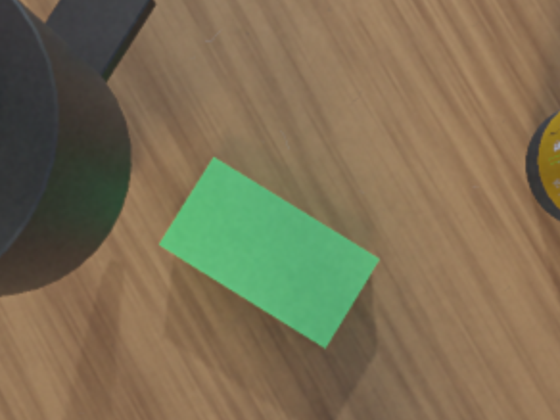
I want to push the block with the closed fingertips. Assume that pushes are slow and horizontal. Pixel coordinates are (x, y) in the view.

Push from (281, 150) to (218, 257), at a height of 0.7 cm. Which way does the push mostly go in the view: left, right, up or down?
down

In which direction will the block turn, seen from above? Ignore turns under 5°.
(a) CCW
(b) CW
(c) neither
a
